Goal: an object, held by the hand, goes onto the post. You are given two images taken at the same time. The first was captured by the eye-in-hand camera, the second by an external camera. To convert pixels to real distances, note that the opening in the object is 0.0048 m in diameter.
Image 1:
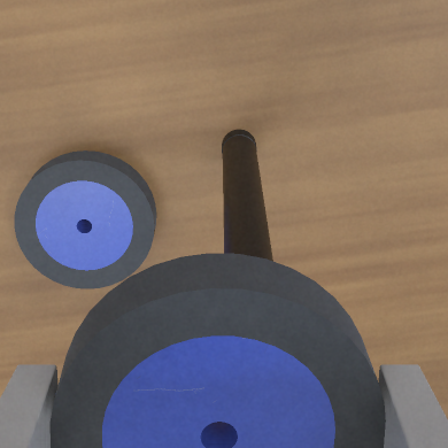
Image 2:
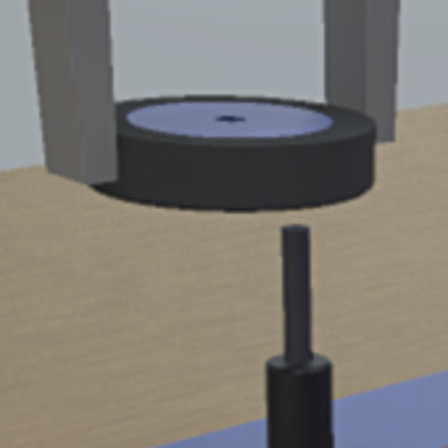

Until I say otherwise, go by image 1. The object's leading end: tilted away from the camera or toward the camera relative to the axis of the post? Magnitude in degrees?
1 degree toward
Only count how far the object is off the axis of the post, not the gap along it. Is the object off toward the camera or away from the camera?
toward the camera
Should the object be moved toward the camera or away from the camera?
away from the camera
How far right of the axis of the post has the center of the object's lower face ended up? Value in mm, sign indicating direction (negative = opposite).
-6.4
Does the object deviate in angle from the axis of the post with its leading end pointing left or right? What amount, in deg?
2 degrees left
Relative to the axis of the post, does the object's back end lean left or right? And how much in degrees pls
2 degrees right
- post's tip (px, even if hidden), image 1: (260, 401)
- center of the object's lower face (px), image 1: (216, 387)
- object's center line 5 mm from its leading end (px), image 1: (217, 411)
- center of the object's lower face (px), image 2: (229, 183)
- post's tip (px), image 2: (295, 227)
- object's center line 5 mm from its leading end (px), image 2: (229, 150)
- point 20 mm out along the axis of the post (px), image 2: (292, 96)
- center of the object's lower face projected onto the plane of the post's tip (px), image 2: (231, 225)
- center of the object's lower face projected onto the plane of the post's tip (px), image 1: (216, 360)
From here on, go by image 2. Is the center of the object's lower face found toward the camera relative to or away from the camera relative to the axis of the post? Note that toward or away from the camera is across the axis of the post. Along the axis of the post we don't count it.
away
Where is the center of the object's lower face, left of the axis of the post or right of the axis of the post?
left
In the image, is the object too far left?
Yes
